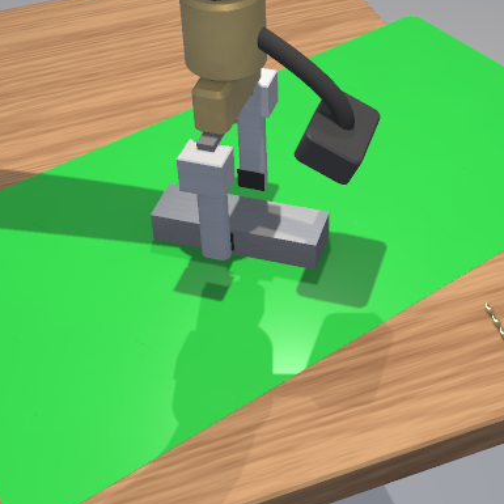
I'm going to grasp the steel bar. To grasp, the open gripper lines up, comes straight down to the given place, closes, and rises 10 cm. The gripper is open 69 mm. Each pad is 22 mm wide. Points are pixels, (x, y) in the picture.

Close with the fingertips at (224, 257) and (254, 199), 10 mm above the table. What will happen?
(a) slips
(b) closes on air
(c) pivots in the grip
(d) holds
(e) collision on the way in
d
